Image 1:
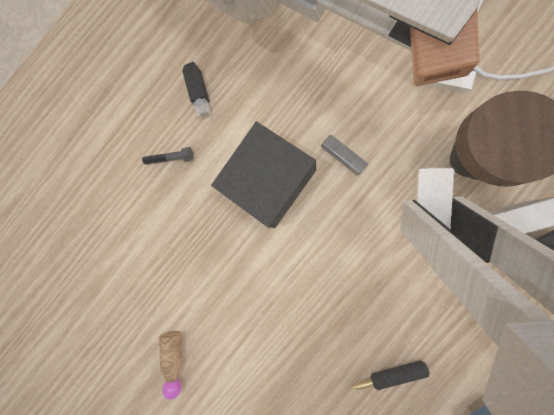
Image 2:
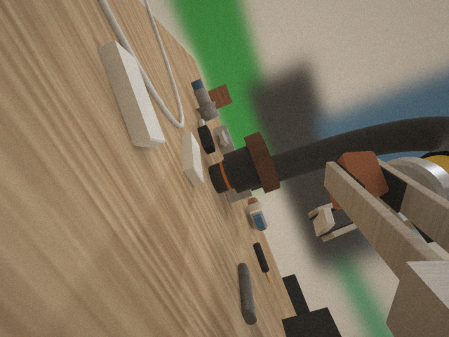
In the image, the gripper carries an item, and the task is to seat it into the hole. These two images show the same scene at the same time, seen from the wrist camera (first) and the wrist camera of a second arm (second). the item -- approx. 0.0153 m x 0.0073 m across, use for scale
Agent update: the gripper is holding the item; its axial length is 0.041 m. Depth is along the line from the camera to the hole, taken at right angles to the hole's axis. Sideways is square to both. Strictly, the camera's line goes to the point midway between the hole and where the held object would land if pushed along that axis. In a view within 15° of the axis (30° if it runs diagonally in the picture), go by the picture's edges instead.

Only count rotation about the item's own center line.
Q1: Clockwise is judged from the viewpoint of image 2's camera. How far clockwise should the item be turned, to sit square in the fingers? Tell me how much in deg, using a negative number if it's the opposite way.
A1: -19

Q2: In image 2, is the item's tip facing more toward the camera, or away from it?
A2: toward

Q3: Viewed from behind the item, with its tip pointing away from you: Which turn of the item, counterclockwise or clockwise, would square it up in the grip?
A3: clockwise

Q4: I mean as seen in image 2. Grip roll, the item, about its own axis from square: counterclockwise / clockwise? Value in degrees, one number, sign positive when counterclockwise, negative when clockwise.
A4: -19
